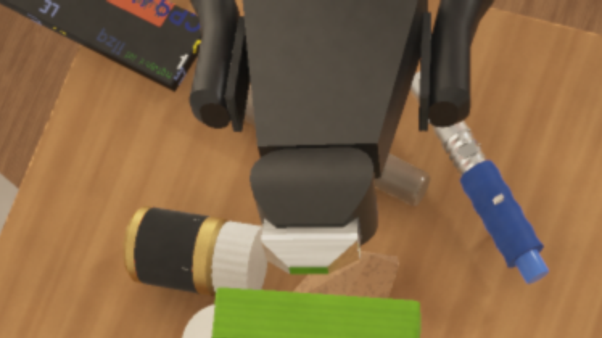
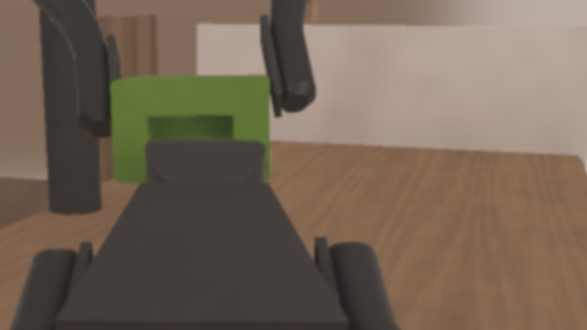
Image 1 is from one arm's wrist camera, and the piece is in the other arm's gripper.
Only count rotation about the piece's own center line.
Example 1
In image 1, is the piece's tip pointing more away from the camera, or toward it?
toward
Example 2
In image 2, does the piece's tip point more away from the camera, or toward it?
away
